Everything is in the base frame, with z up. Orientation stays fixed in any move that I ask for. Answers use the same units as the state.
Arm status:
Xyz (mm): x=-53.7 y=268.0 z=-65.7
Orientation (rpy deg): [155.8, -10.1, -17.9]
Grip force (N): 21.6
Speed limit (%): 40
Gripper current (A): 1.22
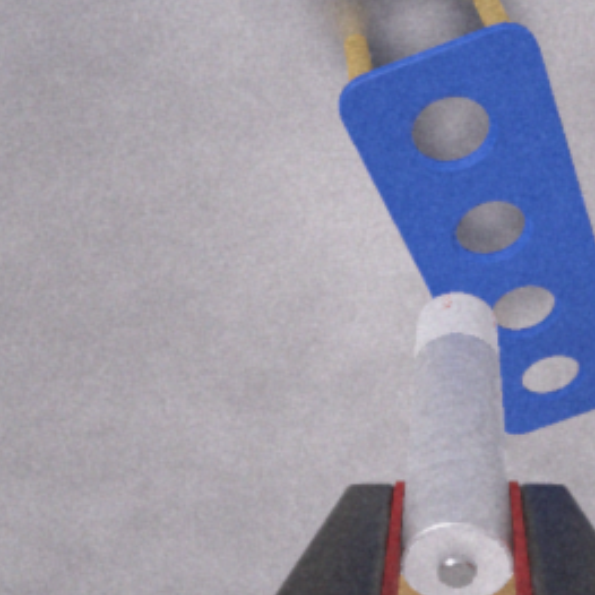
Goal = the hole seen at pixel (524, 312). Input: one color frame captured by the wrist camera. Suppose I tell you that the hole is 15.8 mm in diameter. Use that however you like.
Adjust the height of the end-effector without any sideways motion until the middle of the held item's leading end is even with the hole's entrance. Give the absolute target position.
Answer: x=-53.7 y=268.0 z=-97.7

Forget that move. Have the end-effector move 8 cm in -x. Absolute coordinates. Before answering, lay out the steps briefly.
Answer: Now at x=-53.7 y=268.0 z=-65.7
Move by x=-80.0 y=0.0 z=0.0
x: -53.7 - 80.0 = -133.7
y: 268.0 + 0.0 = 268.0
z: -65.7 + 0.0 = -65.7
Answer: x=-133.7 y=268.0 z=-65.7
